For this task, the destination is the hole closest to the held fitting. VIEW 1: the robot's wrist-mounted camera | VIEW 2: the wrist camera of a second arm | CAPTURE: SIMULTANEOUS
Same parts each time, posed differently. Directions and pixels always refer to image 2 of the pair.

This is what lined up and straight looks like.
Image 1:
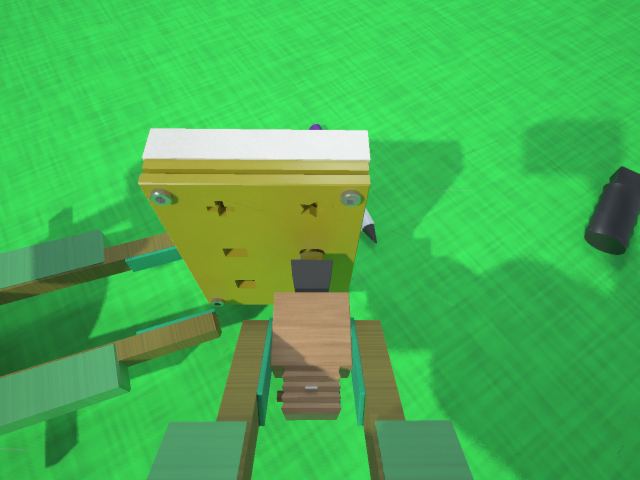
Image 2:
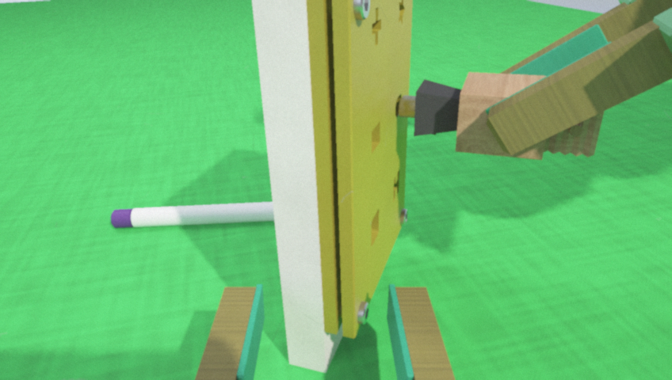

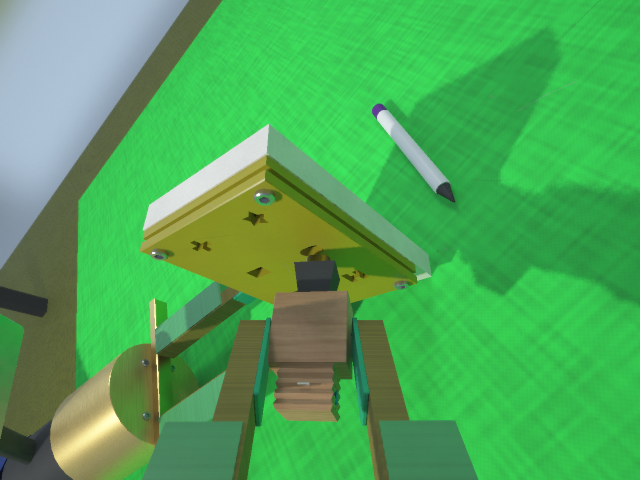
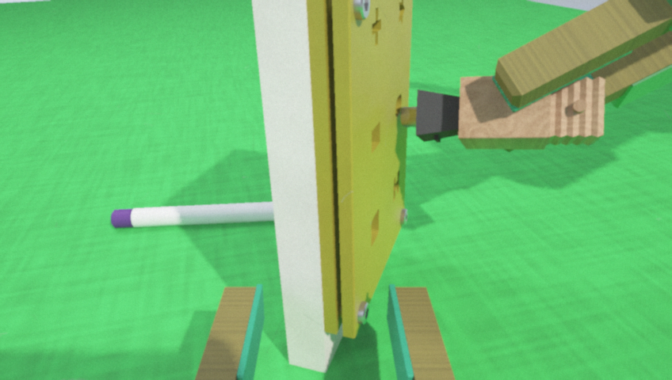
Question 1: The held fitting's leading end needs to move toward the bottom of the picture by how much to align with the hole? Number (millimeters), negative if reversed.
-4
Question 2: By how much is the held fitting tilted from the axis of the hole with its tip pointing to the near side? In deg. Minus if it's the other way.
-2
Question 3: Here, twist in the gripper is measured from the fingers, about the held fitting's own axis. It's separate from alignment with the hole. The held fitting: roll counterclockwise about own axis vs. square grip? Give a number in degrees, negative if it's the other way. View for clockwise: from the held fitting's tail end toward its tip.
+11
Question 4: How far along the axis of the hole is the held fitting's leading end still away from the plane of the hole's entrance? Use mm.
2 mm

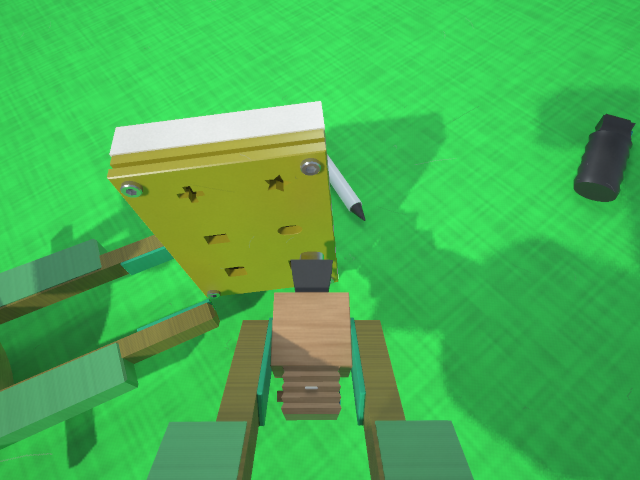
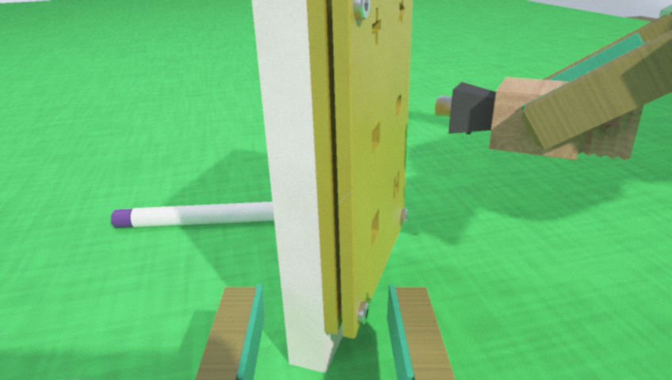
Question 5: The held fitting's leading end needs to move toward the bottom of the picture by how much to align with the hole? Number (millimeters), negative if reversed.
+1
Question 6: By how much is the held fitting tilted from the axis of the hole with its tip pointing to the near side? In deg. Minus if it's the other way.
-5
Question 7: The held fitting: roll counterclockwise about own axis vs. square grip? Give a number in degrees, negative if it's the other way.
0
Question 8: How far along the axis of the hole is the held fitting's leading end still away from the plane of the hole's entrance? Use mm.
12 mm

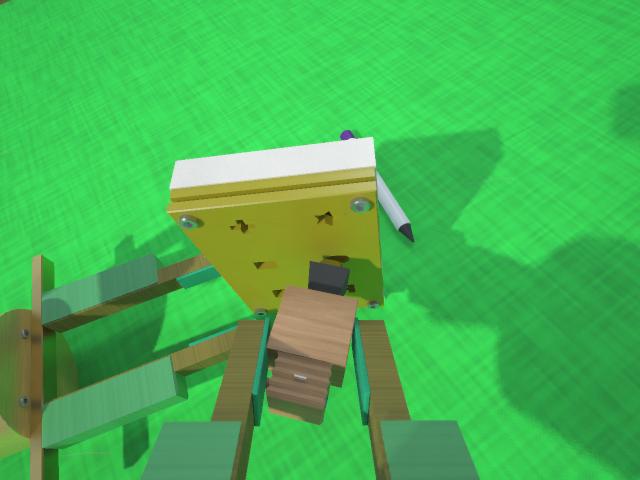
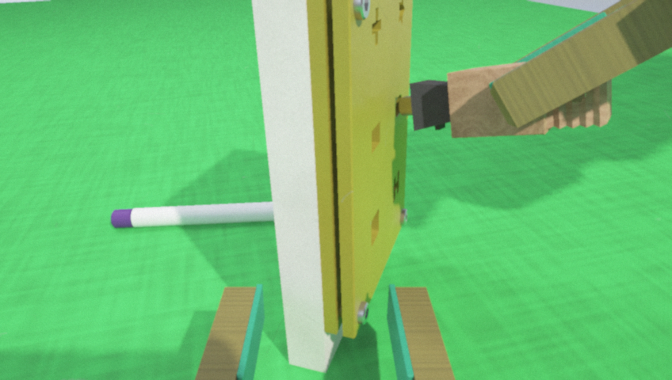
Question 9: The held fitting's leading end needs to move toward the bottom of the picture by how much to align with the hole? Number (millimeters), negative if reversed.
0
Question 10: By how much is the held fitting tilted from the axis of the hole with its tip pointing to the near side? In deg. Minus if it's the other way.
-14
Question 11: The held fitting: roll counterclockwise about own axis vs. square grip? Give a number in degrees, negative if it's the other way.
-1
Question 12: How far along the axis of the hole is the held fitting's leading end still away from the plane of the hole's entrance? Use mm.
2 mm
